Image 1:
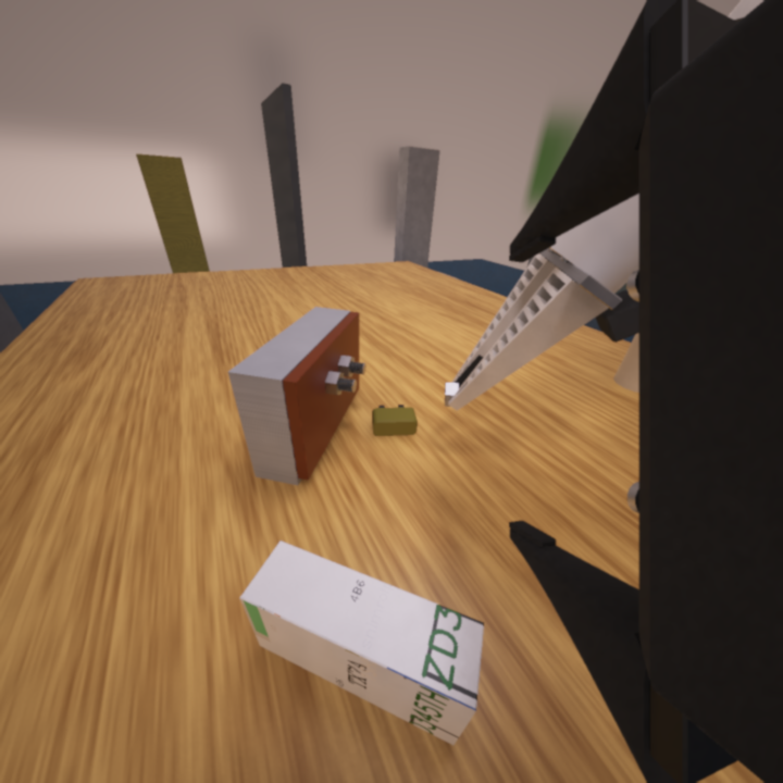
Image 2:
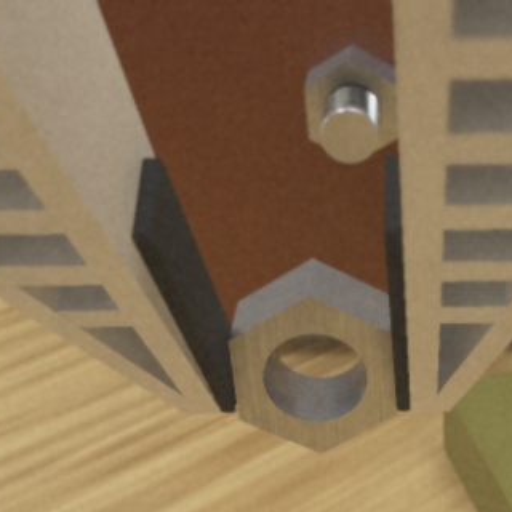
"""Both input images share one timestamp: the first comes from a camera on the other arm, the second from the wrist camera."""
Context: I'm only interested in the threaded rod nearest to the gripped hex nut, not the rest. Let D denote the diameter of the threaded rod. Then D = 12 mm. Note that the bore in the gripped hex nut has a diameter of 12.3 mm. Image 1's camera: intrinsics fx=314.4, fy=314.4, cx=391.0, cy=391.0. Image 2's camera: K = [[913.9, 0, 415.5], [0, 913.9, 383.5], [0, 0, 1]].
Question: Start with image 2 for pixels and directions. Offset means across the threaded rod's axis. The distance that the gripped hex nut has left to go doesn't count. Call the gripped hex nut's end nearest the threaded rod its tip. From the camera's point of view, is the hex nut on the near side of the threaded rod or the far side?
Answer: The near side.
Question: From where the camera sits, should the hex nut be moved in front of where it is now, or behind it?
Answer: behind
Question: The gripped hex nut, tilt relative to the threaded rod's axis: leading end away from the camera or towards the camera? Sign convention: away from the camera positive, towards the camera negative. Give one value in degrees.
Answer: +5
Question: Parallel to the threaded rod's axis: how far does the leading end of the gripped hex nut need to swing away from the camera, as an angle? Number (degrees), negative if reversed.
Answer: -5
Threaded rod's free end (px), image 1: [354, 386]
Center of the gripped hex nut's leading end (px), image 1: [444, 394]
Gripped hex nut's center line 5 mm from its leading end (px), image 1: [451, 394]
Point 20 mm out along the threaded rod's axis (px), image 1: [377, 389]
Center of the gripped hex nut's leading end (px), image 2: [319, 336]
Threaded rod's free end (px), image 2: [349, 137]
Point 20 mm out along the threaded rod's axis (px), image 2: [342, 180]
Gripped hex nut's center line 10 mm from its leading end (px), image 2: [315, 378]
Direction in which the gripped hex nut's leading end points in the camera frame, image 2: [-0.04, -0.54, 0.84]
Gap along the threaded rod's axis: 77.1 mm
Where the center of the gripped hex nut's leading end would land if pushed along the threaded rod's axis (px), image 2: [351, 113]
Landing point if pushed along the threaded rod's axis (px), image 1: [354, 380]
